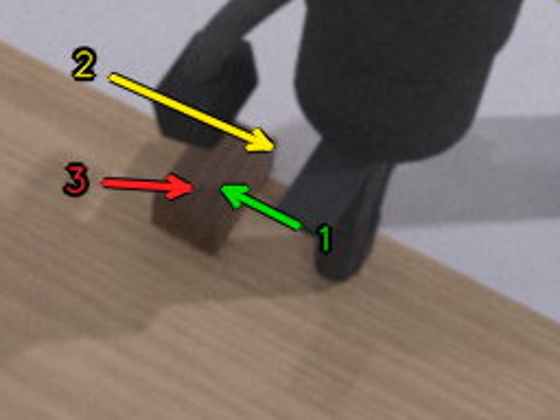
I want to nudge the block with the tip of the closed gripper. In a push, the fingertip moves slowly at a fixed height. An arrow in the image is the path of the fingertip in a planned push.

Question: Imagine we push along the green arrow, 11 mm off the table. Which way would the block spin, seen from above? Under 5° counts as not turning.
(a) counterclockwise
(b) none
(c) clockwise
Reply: b
